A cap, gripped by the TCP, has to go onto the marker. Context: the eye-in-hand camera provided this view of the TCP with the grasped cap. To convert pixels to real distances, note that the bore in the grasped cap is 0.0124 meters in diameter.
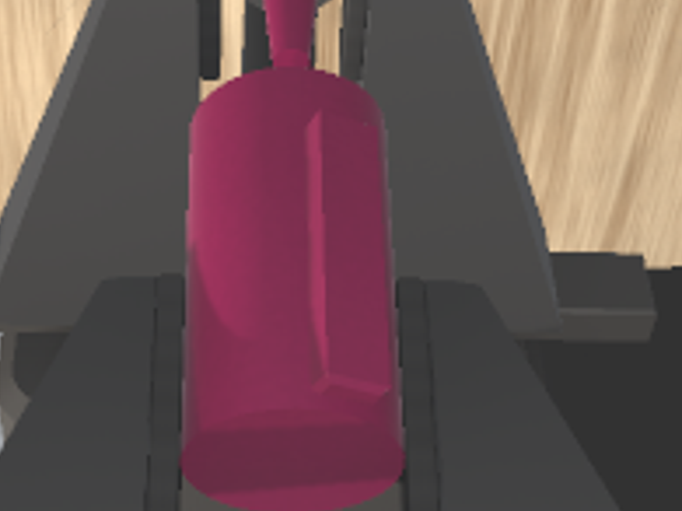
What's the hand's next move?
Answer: It's lined up and straight, so slide it straight on.
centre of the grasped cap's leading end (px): (287, 131)
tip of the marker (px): (291, 61)
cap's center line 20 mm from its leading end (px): (290, 330)
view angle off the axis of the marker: 47 degrees
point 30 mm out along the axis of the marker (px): (294, 357)
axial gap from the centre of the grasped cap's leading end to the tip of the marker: 7.6 mm
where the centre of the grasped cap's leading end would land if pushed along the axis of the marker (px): (287, 63)
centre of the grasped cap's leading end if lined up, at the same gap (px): (291, 129)
